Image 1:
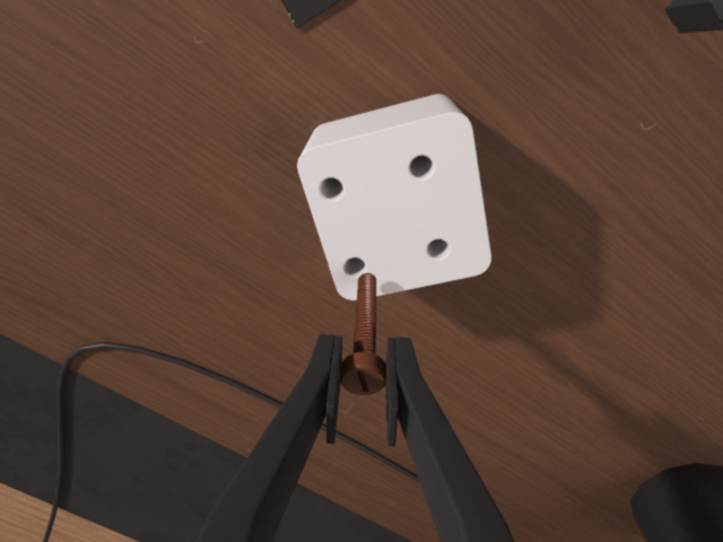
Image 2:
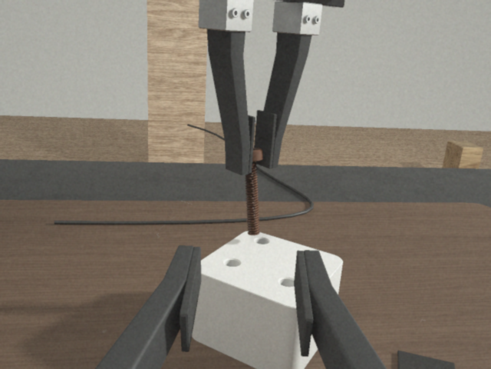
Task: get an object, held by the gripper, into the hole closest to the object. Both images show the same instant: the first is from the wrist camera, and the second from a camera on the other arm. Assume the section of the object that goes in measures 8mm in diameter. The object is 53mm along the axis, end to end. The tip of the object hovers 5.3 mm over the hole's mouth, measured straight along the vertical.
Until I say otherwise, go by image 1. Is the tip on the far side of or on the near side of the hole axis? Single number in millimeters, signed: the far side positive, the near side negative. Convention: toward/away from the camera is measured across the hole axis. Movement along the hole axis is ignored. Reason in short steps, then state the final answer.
Image 1: tip at (367, 279), hole at (355, 267)
Image 2: tip at (253, 233), hole at (261, 240)
Let g be the gap along the axis, d the offset away from image 1's camera, and s the offset to the right in image 1
s ≈ 5.4 mm
In image 1 it looks 4.5 mm out along the axis: 0.47 g + 0.88 d - 0.03 s = 4.5
In image 2 it looks 3.9 mm out along the axis: 0.9 g + 0.3 d - 0.31 s = 3.9
Solving: g = 5.4 mm, d = 2.4 mm
Answer: 2.4

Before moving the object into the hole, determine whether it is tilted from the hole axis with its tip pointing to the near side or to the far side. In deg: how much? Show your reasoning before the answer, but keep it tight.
If it were straight, the object would be seen about 29° from end-on
It's seen about 39° from end-on
Its rear end leans 39 - 29 = 10° to the far side, so its tip points to the near side
Answer: 10 deg to the near side
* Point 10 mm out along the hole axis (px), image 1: (354, 279)
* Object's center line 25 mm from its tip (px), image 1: (365, 321)
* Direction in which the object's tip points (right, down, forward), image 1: [0.04, -0.61, 0.79]
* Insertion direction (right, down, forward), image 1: [0.03, -0.47, 0.88]
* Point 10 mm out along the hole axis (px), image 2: (263, 226)
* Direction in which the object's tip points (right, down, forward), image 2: [0.05, 0.98, 0.21]
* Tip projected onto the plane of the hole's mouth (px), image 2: (253, 241)
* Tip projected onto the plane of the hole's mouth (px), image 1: (367, 273)

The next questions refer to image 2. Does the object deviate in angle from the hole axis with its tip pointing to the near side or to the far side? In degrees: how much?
7 deg to the near side

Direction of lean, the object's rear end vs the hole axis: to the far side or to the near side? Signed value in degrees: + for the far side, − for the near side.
7
